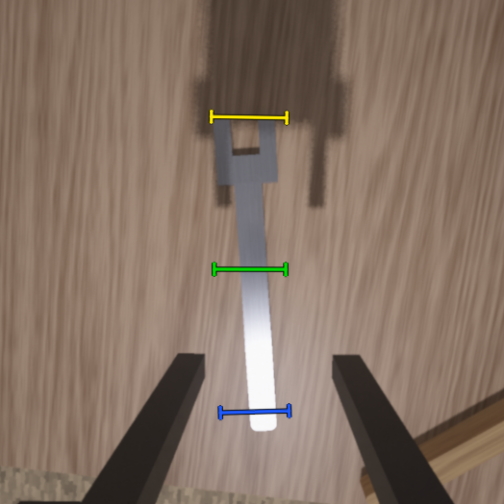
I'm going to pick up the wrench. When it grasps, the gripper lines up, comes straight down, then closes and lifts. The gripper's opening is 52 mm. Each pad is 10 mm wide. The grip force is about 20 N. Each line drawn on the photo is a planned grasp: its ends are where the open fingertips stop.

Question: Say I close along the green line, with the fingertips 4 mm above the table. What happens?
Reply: It's held firmly, and lifts cleanly.
